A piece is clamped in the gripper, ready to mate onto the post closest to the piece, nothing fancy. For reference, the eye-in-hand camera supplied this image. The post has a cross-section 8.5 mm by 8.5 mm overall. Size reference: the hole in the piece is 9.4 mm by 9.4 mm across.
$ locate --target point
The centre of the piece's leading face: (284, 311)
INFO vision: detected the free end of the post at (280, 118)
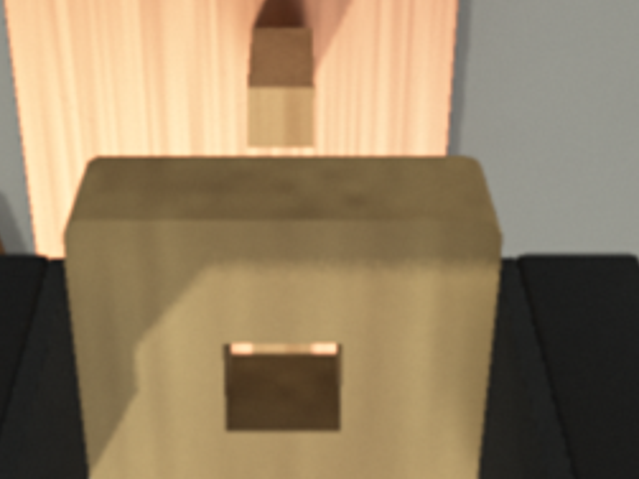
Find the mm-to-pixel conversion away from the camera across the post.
7.0

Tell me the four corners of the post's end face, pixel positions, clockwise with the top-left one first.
(246, 88), (315, 88), (314, 147), (247, 147)

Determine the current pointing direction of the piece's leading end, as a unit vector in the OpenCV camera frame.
[0.00, -0.43, 0.90]

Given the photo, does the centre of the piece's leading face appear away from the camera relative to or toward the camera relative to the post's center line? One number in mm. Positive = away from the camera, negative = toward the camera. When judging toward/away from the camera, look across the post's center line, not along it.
-3.3

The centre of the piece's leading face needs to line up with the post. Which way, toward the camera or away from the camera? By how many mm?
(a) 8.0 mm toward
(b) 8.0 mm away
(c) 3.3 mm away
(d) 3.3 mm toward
c

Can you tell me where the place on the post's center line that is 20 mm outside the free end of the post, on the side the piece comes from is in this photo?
(279, 211)

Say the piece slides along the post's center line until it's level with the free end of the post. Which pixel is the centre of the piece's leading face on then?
(286, 95)

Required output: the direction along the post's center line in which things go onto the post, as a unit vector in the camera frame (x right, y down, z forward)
[0.00, -0.43, 0.90]
